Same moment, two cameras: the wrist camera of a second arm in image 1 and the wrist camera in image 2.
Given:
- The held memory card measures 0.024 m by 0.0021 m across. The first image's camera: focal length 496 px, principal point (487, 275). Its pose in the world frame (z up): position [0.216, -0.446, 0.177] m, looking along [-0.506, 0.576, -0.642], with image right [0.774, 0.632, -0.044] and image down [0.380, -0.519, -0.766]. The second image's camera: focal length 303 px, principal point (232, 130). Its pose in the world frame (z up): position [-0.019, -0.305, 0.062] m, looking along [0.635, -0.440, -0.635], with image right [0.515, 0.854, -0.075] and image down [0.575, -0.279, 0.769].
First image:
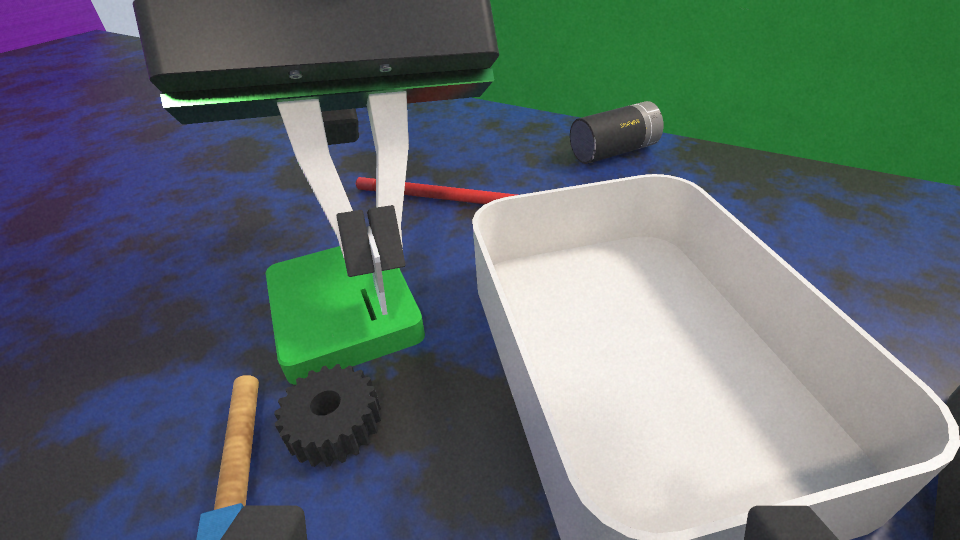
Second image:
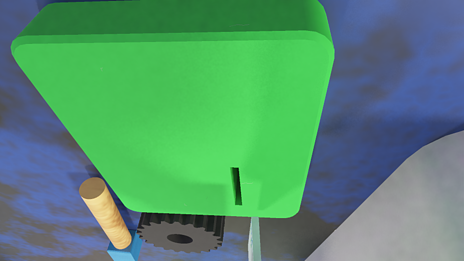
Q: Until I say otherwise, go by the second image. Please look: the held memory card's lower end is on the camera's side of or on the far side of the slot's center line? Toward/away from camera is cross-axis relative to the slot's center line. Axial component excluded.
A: far side
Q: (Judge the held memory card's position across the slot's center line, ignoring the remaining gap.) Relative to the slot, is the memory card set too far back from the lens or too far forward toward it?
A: Too far back from the lens, 10 mm.
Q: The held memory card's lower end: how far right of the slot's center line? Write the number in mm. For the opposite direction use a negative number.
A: 6
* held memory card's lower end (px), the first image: (380, 298)
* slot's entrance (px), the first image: (368, 304)
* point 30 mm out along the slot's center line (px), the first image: (355, 255)
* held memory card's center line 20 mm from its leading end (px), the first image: (375, 263)
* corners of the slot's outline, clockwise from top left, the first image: (360, 289), (365, 288), (377, 319), (371, 321)
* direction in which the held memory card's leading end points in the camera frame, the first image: [-0.03, 0.78, 0.62]
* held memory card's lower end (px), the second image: (252, 231)
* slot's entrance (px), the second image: (236, 188)
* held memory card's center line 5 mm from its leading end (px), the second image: (253, 247)
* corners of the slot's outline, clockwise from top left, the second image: (229, 167), (238, 167), (242, 205), (234, 205)
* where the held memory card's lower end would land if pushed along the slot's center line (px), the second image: (253, 203)
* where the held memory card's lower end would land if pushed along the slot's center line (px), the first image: (384, 313)
